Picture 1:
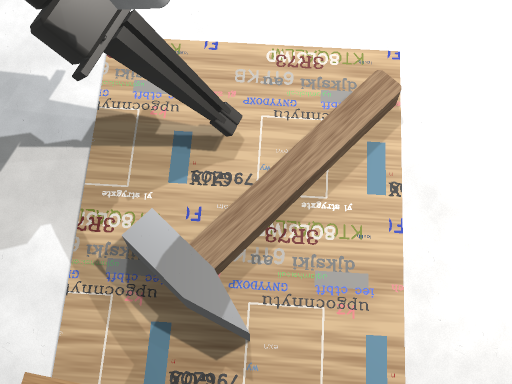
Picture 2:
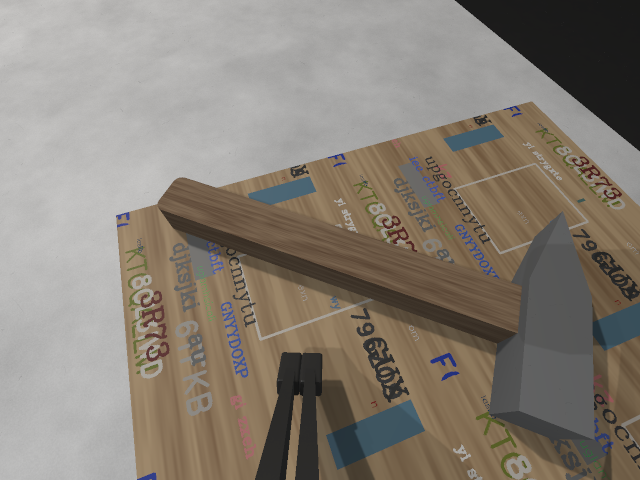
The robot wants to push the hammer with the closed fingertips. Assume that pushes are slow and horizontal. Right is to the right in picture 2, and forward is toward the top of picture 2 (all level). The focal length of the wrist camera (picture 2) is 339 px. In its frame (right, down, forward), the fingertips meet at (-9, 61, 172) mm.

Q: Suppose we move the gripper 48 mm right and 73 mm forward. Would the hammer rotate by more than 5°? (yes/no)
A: yes
